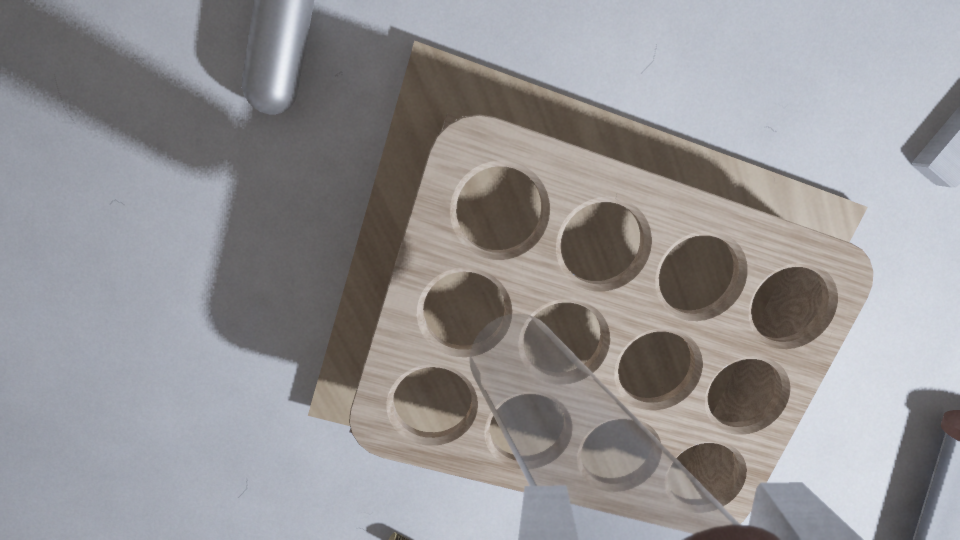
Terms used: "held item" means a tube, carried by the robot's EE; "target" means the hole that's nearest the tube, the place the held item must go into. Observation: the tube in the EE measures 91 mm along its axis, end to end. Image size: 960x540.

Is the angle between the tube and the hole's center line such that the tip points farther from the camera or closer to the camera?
closer
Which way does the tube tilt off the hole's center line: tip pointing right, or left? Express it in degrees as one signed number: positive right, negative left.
-10
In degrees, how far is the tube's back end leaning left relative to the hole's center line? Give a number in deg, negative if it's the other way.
-10
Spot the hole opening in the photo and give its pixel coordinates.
[464, 313]
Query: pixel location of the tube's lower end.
[511, 354]
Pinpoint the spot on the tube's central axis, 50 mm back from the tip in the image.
[588, 460]
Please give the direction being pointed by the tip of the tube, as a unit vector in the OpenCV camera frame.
[-0.25, -0.27, 0.93]
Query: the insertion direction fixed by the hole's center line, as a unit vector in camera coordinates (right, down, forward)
[-0.07, -0.28, 0.96]
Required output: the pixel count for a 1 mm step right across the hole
2.9
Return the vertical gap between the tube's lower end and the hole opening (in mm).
33.4 mm
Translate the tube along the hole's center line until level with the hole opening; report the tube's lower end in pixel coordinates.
[499, 312]
